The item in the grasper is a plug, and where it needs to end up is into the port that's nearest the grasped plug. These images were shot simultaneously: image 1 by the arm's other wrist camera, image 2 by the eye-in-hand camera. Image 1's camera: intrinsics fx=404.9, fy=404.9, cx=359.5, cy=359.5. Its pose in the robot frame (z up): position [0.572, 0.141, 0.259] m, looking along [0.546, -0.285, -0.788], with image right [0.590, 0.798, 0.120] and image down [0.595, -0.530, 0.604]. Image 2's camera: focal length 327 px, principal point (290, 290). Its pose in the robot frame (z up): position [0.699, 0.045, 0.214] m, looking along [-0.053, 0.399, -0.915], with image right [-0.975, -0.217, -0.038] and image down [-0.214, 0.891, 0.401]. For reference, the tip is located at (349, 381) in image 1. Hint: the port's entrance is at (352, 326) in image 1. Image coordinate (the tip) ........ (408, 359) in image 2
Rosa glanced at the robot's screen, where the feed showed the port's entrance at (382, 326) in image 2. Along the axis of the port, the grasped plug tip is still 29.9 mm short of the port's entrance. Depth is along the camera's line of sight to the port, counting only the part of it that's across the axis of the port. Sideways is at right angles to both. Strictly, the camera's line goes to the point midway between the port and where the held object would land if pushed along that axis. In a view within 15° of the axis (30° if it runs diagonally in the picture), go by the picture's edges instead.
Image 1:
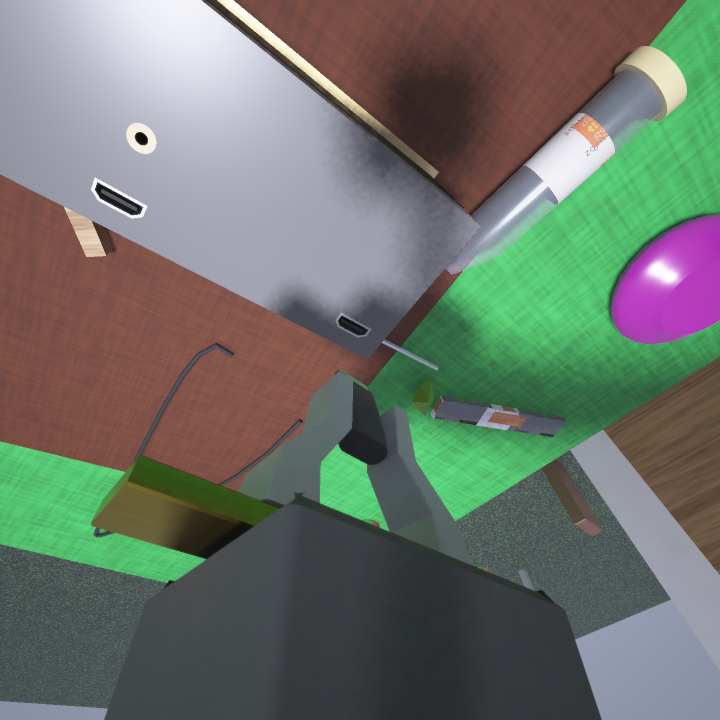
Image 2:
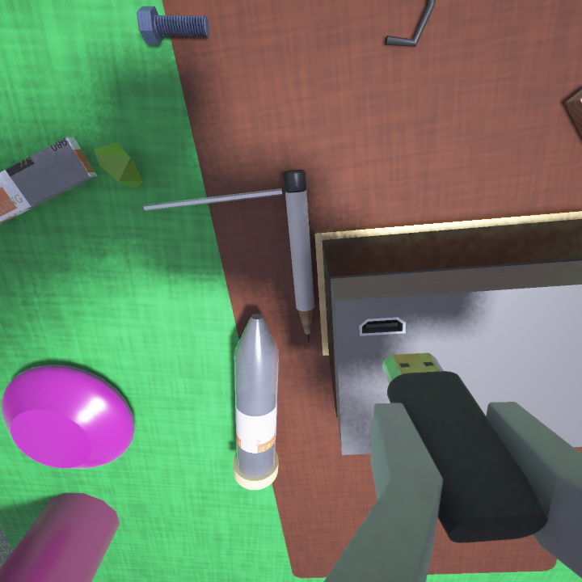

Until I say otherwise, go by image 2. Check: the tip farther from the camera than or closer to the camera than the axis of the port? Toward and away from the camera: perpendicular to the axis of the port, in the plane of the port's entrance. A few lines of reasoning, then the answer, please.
Image 2: tip at (408, 359), port at (382, 326)
Image 1: tip at (349, 381), port at (352, 326)
Let g be the gap along the axis, d the offset away from image 2's camera, and s the offset to the right in image 2
s ≈ 3.0 mm
In image 2 it looks 10.5 mm out along the axis: 0.53 g + 0.85 d - 0.02 s = 10.5
In image 1 it looks 20.4 mm out along the axis: 0.55 g - 0.78 d - 0.31 s = 20.4
Solving: g = 29.9 mm, d = -6.2 mm
=> closer
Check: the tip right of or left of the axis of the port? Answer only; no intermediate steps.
right
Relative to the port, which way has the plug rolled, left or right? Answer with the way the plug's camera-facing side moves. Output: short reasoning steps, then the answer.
Across its tip, its midline runs from (382, 360) to (434, 358)
Matched to the port, that would run from (382, 362) to (434, 356)
So it's rolled about 5° right
=> right
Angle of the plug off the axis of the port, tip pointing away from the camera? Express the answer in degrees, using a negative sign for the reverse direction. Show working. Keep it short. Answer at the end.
If it were straight, the plug would be seen about 39° from end-on
It's seen about 48° from end-on
Its back end leans 48 - 39 = 9° farther from the camera, so its tip points closer to the camera
=> -9
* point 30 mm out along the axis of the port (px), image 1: (360, 369)
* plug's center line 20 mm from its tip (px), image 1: (355, 410)
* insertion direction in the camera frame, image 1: [-0.12, -0.60, 0.79]
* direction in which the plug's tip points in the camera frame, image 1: [-0.13, -0.46, 0.88]
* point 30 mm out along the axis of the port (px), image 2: (406, 380)
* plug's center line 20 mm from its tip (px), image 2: (443, 424)
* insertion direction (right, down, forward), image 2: [0.04, -0.40, 0.92]
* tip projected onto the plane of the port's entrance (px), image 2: (383, 308)
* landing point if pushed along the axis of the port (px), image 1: (342, 337)
